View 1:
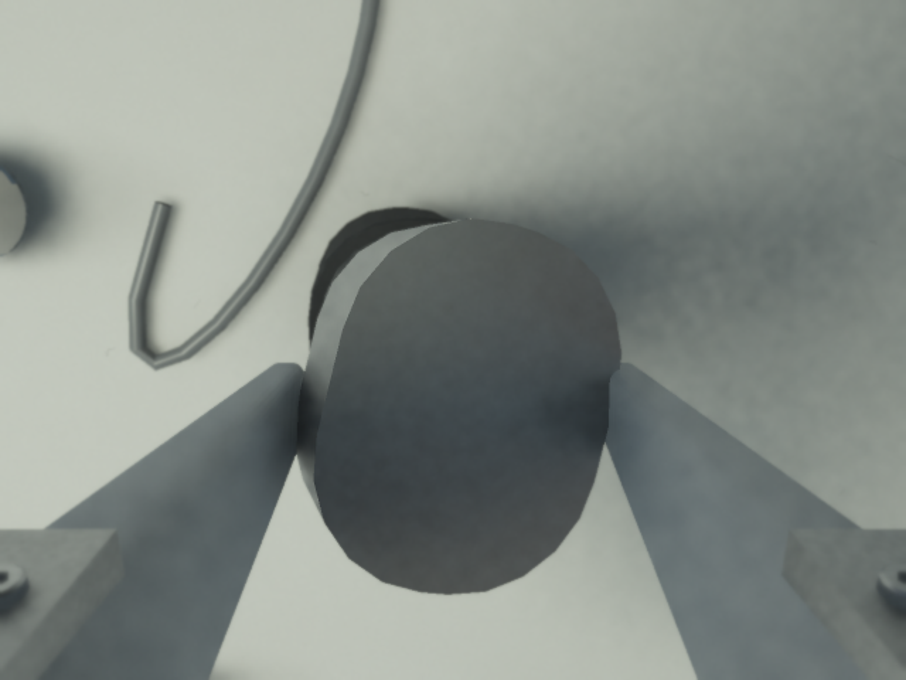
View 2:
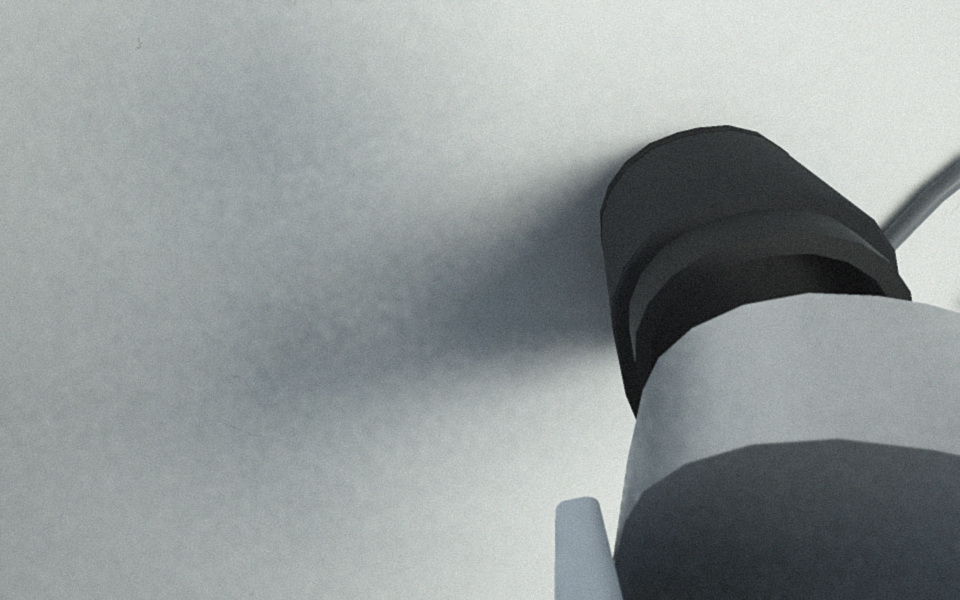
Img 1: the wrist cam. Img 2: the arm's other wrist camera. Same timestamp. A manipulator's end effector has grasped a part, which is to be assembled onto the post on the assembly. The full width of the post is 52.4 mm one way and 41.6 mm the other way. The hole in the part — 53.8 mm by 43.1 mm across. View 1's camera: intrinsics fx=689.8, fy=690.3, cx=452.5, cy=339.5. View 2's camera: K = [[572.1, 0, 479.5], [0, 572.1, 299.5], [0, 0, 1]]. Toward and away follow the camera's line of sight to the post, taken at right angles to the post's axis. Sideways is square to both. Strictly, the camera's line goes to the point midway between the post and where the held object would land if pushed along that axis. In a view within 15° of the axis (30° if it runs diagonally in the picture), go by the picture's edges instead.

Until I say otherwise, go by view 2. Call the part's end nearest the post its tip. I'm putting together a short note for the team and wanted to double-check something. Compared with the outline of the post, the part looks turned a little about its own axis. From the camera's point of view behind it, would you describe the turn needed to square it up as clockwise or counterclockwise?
Counterclockwise
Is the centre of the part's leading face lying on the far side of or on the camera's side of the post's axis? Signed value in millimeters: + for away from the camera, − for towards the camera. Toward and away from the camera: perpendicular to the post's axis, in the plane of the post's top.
0.3
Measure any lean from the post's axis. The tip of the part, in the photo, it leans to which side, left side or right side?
right
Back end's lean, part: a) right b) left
b
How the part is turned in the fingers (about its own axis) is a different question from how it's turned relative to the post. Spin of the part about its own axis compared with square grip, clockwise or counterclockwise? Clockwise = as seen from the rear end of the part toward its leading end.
Clockwise
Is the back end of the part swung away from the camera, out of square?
Yes
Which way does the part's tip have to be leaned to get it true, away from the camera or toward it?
Away
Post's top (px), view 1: (423, 363)
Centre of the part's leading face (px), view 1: (434, 387)
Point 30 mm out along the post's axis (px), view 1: (441, 410)
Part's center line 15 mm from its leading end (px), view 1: (464, 403)
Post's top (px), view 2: (770, 382)
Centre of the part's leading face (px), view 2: (809, 464)
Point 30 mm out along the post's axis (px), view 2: (844, 531)
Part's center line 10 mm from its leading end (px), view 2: (819, 528)
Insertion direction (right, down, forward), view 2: [0.14, -0.47, 0.87]
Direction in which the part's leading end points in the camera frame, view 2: [0.31, -0.59, 0.75]
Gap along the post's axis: 18.5 mm
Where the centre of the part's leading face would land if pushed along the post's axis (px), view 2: (769, 384)
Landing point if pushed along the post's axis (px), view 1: (423, 361)
